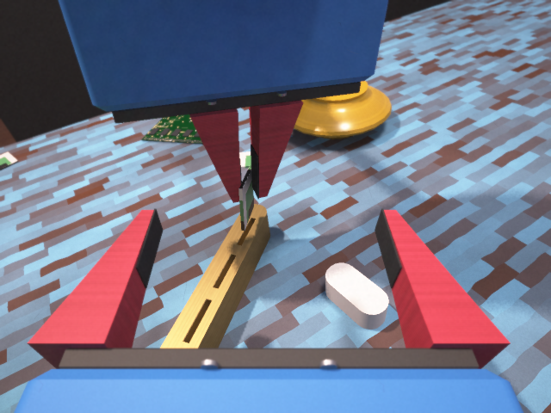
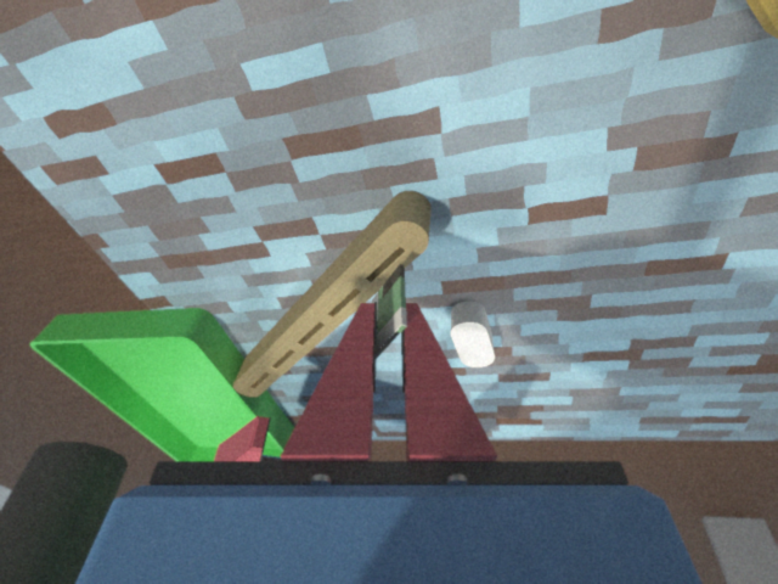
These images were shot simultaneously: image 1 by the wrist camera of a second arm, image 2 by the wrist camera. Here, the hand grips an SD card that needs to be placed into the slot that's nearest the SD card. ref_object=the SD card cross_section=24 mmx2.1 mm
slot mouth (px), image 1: (246, 230)
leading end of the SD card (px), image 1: (247, 218)
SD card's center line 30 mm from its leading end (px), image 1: (246, 179)
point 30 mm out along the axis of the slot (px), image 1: (239, 195)
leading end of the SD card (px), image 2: (387, 283)
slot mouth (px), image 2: (384, 265)
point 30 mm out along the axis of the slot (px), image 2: (374, 317)
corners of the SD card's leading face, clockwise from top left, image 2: (399, 263), (404, 265), (376, 301), (371, 299)
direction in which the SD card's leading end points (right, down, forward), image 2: [0.00, -0.70, 0.71]
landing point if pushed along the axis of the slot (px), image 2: (390, 266)
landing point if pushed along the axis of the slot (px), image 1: (250, 229)
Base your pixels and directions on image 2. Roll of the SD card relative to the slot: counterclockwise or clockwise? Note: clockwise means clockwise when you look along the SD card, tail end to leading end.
counterclockwise
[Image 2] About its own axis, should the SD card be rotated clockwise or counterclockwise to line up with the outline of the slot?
clockwise
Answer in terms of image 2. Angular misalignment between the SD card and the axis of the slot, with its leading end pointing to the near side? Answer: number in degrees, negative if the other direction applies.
-1
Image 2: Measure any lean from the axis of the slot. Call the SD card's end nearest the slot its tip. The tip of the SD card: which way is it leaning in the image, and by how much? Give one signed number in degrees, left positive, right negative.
7°
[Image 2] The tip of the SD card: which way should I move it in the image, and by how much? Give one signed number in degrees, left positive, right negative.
-7°
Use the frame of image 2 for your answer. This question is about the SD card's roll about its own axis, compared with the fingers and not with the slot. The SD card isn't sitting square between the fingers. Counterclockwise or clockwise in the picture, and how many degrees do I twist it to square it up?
Counterclockwise, 29°
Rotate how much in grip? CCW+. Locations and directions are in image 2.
+29°
